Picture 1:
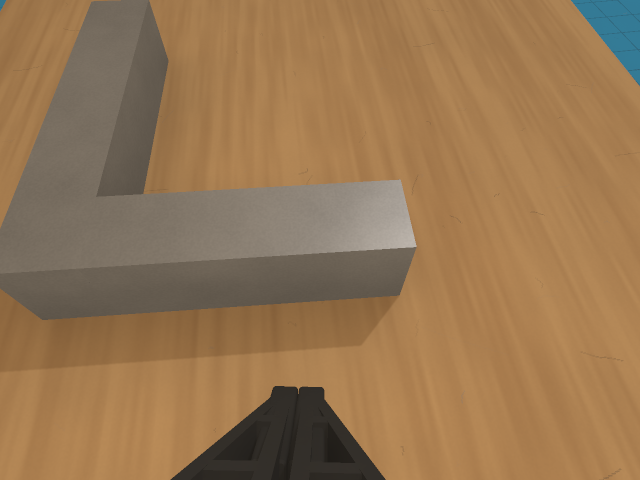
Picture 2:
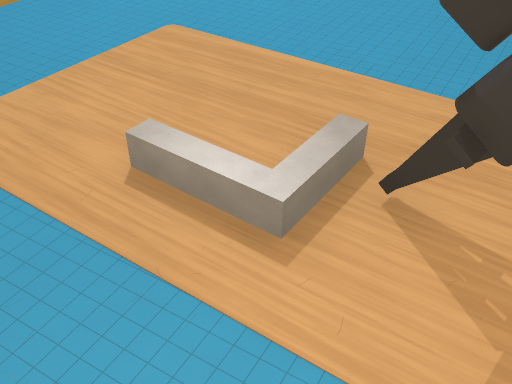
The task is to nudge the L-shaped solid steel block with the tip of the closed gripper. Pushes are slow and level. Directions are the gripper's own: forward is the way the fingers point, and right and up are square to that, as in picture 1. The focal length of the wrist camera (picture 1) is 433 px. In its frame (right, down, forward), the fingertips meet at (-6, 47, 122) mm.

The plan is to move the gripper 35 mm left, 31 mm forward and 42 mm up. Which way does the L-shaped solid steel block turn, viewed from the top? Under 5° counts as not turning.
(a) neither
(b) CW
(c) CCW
a

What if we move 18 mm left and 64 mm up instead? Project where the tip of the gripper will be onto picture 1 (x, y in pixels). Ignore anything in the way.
(238, 175)

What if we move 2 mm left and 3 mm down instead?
(291, 413)

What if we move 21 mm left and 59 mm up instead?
(226, 195)

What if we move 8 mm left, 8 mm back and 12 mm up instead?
(266, 372)
